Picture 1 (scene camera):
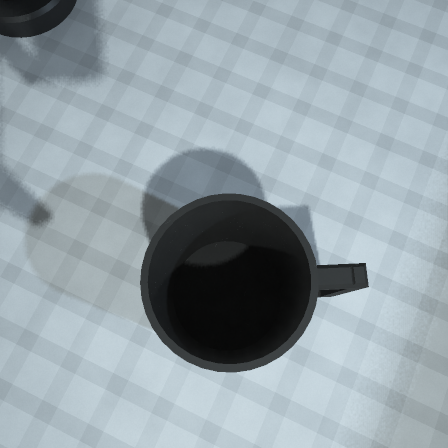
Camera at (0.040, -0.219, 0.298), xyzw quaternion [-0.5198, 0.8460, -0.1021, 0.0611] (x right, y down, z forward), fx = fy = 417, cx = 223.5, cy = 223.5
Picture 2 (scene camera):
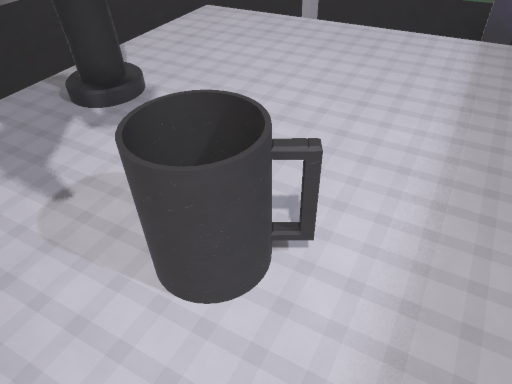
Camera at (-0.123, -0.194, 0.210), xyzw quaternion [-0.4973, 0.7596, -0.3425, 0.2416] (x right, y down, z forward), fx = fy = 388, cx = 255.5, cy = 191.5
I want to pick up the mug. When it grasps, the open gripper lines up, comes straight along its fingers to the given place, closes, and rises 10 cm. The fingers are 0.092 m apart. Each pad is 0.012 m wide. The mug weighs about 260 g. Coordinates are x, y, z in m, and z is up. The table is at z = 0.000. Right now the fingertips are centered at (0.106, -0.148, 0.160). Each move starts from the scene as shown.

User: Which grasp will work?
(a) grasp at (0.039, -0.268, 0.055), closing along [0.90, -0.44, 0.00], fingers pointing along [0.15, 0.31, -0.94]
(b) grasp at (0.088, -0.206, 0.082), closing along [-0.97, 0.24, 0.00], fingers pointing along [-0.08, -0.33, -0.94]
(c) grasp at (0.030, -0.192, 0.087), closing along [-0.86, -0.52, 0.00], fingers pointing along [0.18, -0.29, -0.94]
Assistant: (a)

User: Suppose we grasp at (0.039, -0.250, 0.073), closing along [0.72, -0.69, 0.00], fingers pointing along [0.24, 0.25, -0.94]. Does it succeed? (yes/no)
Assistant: yes

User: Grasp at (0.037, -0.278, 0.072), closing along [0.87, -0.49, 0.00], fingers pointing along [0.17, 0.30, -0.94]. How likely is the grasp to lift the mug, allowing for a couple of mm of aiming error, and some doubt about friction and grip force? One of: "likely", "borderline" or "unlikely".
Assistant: likely

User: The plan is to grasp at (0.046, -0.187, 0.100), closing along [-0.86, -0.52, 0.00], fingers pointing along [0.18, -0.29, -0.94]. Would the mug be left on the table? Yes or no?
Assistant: Yes

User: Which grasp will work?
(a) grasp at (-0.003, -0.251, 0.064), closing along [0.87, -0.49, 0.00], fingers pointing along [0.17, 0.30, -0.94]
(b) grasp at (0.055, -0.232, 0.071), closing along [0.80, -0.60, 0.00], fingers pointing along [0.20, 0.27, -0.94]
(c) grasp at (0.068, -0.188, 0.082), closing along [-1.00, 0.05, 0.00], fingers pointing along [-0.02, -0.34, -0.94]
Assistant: (b)

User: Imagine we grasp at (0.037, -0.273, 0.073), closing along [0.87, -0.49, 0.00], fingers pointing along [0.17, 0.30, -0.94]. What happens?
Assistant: It's held firmly, and lifts cleanly.

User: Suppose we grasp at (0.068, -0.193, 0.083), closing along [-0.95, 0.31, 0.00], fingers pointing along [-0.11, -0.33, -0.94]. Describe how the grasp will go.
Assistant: It slips out as the fingers close.

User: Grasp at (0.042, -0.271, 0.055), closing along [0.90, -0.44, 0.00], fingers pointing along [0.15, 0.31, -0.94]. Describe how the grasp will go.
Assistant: It's held firmly, and lifts cleanly.
